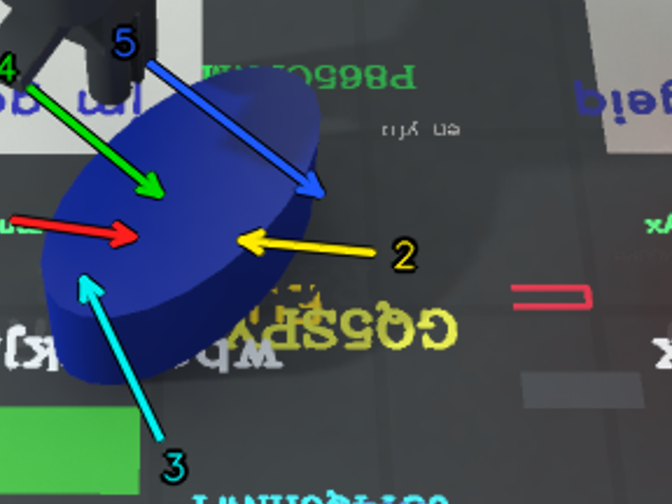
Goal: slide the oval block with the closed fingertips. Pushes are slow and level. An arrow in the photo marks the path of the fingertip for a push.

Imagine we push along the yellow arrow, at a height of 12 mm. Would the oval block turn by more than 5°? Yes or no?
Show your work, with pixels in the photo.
The push goes from [372, 252] to [242, 240].
In the photo, it goes mostly left.
The center of mass is at [185, 224]. Projected to the push's height, it's at [185, 235].
The push's line passes through the center of mass.
Pushing left, through the center of mass, slides it with almost no turn.
Answer: No
